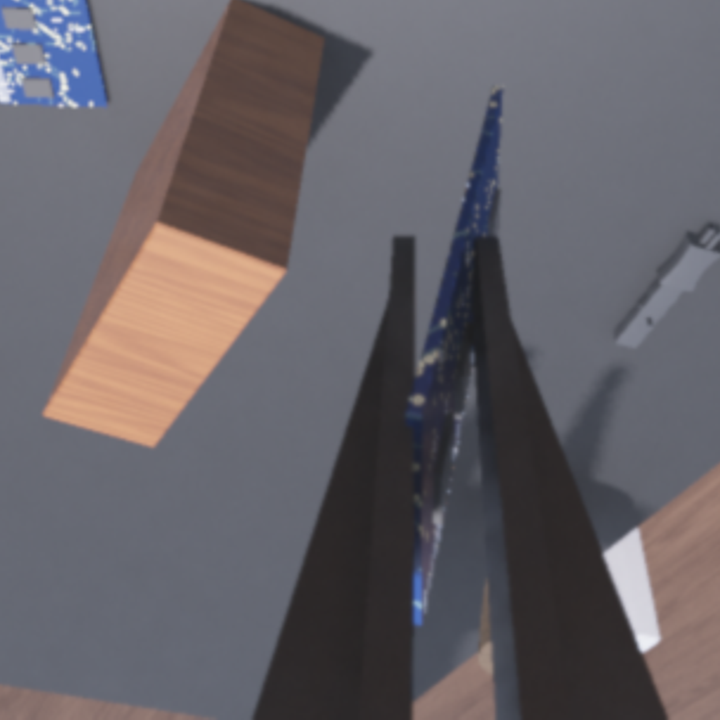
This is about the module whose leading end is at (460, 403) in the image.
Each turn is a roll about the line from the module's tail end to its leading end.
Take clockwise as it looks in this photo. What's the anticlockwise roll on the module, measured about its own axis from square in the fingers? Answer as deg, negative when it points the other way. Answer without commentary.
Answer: -12

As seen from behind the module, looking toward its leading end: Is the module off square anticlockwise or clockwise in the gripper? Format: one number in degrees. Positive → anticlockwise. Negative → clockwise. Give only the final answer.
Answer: -12

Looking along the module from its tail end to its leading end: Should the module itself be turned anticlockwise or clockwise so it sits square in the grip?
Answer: anticlockwise

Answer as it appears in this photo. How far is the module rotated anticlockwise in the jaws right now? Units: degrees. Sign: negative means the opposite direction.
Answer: -12
